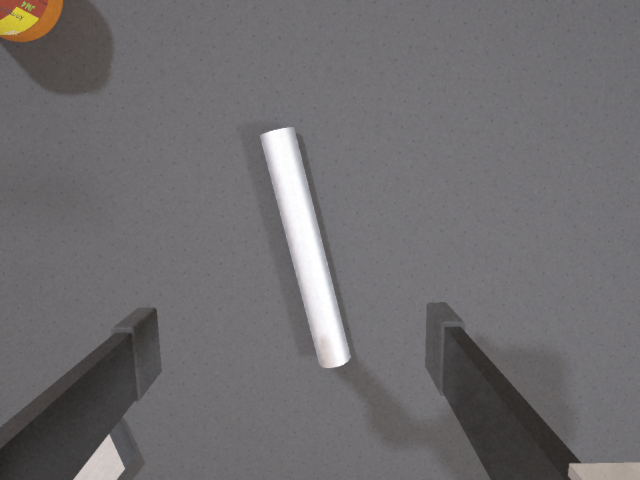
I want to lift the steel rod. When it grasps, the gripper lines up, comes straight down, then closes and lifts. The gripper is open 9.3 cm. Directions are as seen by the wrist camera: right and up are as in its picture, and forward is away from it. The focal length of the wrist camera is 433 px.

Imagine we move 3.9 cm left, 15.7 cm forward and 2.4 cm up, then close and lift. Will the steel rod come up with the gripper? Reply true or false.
false
